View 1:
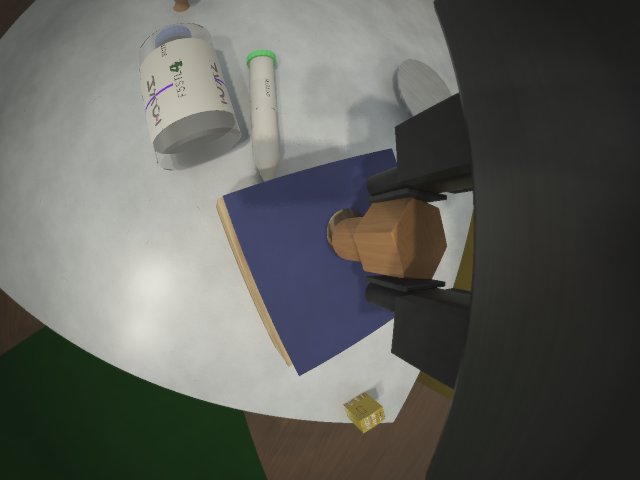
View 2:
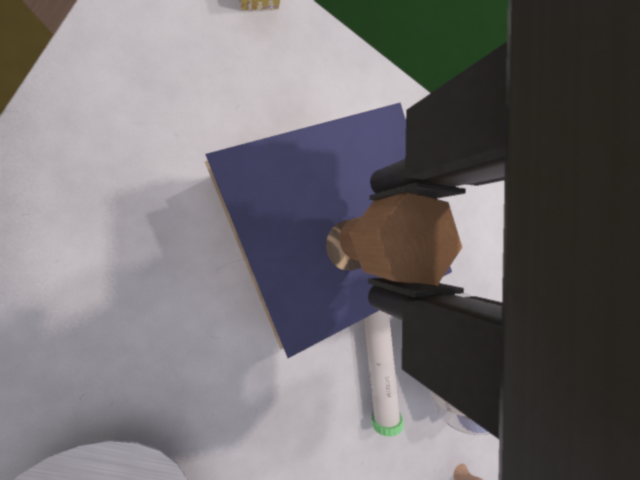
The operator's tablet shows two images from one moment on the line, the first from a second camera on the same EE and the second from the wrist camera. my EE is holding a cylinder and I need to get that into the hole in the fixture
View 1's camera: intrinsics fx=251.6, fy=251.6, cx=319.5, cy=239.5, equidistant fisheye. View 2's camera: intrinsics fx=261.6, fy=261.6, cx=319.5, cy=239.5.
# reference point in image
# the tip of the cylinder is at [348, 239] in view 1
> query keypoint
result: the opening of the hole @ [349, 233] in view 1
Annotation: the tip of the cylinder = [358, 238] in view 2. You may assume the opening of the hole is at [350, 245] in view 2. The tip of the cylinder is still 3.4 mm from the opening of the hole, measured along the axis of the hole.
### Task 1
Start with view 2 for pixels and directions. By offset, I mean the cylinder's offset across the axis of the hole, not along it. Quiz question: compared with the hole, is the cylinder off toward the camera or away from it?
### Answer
Away from it

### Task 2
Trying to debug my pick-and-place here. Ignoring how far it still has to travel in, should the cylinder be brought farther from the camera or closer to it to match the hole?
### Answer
Closer

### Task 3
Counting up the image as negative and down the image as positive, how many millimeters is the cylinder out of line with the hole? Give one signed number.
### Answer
-4 mm

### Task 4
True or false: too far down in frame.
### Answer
False

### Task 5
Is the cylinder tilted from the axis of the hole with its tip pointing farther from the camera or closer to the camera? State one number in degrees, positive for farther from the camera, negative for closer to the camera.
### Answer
2

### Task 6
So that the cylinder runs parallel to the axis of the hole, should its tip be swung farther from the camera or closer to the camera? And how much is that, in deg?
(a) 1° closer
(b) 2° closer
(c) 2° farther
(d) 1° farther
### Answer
b
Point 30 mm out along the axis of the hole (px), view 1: [380, 232]
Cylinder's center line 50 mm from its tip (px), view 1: [413, 240]
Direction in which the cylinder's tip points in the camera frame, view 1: [-0.45, -0.01, 0.89]
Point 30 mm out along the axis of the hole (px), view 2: [378, 247]
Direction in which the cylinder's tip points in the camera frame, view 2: [-0.27, -0.01, 0.96]
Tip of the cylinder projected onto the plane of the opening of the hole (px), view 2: [355, 238]
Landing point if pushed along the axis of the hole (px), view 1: [345, 239]
